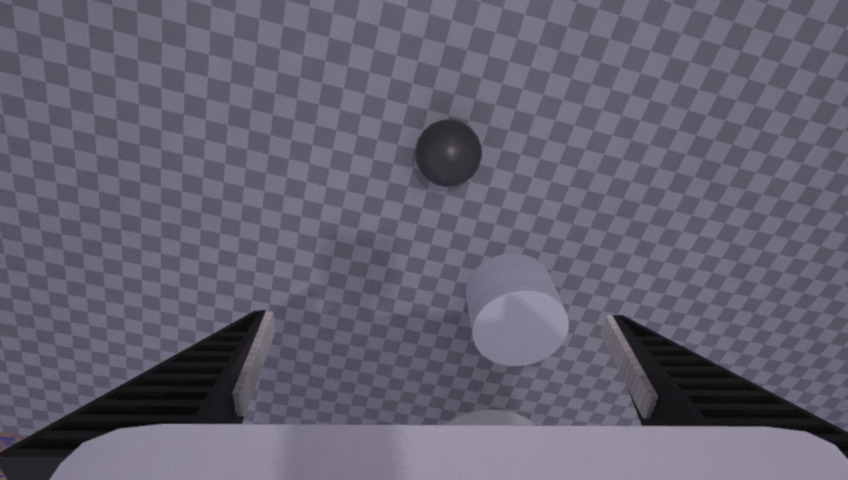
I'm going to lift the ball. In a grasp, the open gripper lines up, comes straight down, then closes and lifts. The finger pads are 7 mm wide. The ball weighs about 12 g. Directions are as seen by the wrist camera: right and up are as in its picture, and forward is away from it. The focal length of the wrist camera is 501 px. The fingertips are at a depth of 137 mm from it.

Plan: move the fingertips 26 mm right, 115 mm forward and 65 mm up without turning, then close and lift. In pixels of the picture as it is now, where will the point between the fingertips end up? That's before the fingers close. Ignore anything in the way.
(484, 156)

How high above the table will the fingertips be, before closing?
20 mm

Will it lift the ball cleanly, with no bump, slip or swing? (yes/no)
yes
